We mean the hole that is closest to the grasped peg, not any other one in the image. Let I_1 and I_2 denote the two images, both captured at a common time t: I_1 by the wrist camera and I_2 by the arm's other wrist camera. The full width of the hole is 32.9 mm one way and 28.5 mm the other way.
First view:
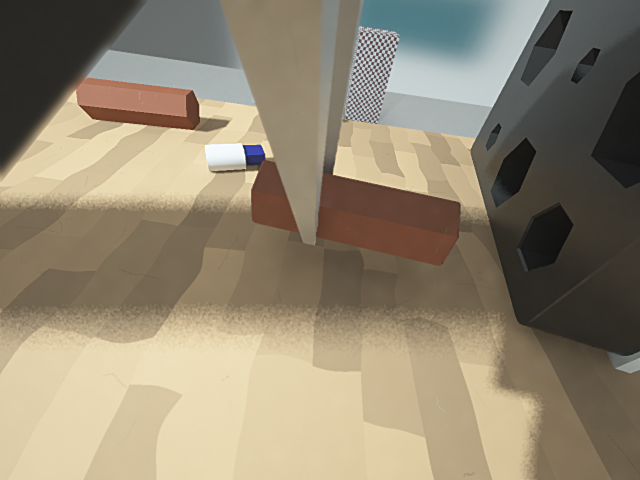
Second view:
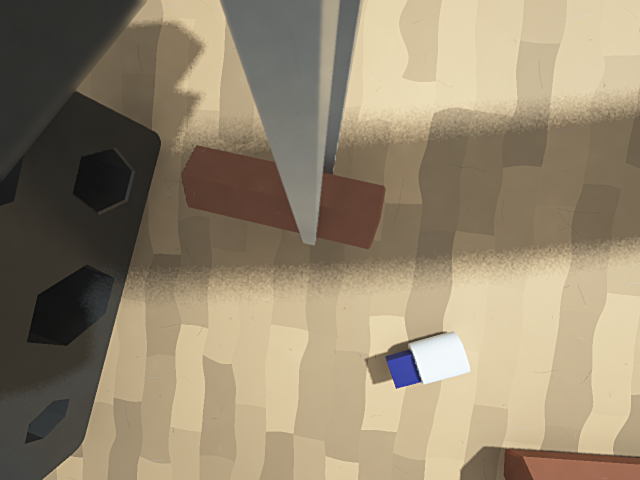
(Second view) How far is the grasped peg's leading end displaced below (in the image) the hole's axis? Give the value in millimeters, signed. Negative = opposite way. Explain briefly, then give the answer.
Tip at (199, 178), hole at (107, 181)
Gap along the axis ≈ 45.2 mm
Pushed straight in, it lands at (116, 150)
Its miss has a component of 31.9 px toward the top of the picture
Scale that way ≈ 2.01 px/mm
Offset = 31.9 / 2.01 = 15.9 mm
Answer: -15.9

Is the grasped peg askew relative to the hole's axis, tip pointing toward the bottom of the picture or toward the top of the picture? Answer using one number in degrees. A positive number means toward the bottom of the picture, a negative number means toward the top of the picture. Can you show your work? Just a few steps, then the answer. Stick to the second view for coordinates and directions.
Tip at (199, 178)
50 mm back along its center line: (298, 200)
If it were straight, that would be at (296, 209)
The difference has a component of 9.2 px toward the top of the picture
At about 2.11 px/mm, that's 9.2 / 2.11 = 4.4 mm
Its tail end leans asin(4.4 / 50) = 5° that way, so its tip points toward the bottom of the picture
Answer: 5

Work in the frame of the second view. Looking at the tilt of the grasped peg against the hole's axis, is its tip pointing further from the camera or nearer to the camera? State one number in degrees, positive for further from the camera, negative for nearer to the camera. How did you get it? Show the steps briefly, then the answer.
If it were straight, the grasped peg would be seen about 60° from end-on
It's seen about 60° from end-on
Its tail end leans 60 - 60 = 0°
Answer: 0
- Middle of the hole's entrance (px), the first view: (541, 238)
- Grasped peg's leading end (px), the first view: (445, 233)
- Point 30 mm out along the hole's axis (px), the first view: (476, 220)
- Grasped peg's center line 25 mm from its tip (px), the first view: (391, 221)
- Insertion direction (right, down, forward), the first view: [0.95, 0.28, -0.14]
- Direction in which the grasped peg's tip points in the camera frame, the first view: [0.97, 0.23, -0.07]
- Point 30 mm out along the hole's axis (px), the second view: (161, 199)
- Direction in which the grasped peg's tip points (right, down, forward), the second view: [-0.97, -0.23, 0.07]
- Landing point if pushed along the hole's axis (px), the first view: (551, 262)

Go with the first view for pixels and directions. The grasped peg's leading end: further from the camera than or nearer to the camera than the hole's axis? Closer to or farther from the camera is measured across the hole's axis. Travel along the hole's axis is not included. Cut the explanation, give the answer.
Nearer
